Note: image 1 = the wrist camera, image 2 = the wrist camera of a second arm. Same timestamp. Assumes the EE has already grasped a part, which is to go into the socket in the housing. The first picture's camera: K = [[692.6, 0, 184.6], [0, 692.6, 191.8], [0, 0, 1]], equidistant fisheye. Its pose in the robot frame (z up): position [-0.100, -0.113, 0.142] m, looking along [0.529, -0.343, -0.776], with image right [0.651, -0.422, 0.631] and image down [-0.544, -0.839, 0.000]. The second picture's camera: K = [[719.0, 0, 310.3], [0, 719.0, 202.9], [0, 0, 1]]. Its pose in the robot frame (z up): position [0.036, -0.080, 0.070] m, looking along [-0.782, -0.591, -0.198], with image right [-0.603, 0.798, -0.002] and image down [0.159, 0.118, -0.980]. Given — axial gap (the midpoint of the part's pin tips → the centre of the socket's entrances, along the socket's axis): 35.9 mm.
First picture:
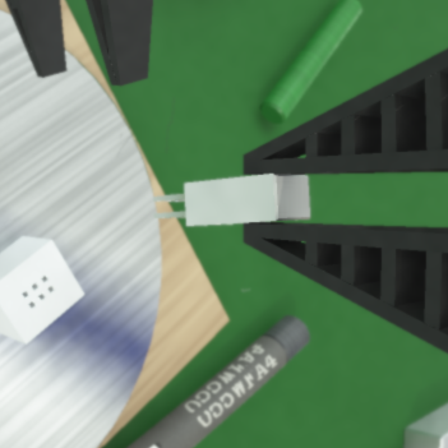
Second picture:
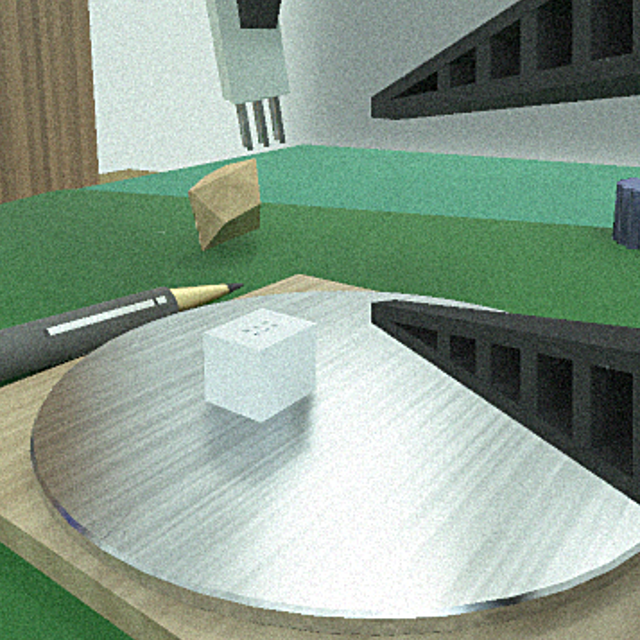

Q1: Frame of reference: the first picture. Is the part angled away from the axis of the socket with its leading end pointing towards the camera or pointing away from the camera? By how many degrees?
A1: Towards, 9°
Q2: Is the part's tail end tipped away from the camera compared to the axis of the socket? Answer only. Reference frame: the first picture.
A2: Yes
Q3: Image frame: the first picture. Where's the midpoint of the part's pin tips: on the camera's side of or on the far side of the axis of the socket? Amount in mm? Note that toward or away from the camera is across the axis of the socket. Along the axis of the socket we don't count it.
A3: Far side, 0.9 mm
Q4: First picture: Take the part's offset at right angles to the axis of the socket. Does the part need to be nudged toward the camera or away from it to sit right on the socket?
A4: Toward it
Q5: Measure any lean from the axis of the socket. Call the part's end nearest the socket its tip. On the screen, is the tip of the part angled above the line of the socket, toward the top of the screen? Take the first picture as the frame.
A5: No
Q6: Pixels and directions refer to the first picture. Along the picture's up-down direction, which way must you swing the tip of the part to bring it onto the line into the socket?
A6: Upward
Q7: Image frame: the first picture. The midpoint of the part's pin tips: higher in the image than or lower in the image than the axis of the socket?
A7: Higher
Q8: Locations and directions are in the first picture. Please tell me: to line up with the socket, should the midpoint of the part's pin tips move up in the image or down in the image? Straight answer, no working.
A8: Down
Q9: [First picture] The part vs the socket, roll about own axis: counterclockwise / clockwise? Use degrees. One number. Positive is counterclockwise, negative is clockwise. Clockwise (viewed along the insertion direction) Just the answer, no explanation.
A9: -33
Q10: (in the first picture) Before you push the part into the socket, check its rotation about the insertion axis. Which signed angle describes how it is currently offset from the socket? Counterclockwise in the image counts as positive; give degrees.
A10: -33°
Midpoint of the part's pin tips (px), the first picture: (166, 207)
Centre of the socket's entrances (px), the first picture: (38, 291)
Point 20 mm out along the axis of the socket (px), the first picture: (92, 306)
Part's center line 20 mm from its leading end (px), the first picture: (275, 198)
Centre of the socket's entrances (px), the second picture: (260, 327)
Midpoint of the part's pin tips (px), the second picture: (264, 144)
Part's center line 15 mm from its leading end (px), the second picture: (247, 44)
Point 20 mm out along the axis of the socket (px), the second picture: (259, 222)
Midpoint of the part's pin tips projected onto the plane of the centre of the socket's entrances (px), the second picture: (267, 367)
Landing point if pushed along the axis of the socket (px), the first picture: (55, 204)
